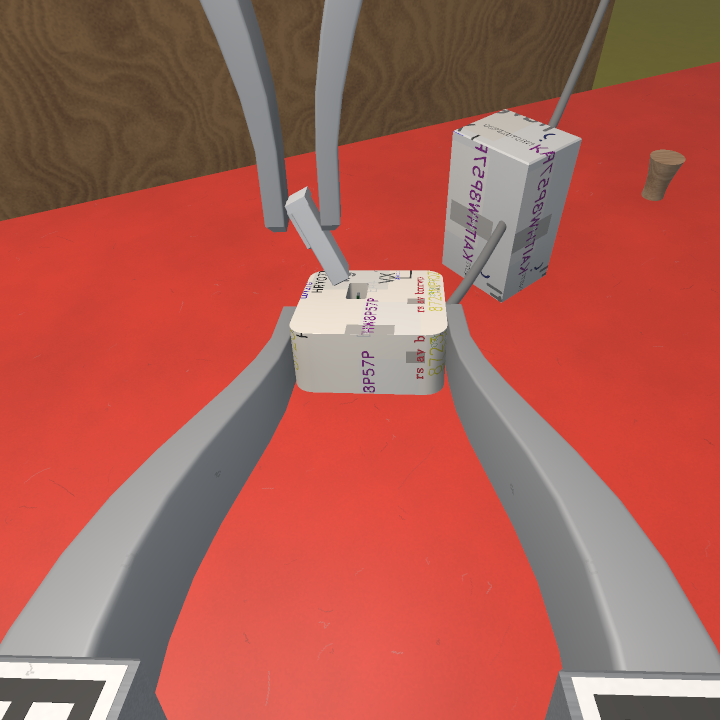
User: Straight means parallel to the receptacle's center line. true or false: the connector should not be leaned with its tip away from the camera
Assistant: false
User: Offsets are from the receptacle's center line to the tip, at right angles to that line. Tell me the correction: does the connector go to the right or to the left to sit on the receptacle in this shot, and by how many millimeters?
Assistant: To the right, 4 millimeters
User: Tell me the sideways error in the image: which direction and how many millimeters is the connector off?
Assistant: Left, 4 mm
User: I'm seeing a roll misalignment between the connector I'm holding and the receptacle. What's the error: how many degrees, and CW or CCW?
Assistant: 7.1° CCW
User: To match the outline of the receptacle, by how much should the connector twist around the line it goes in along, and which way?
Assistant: Clockwise, 7.1°.
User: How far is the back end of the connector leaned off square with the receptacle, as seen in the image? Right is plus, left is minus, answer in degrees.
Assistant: -24.9°
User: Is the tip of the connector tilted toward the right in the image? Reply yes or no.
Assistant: yes
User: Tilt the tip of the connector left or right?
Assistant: Left
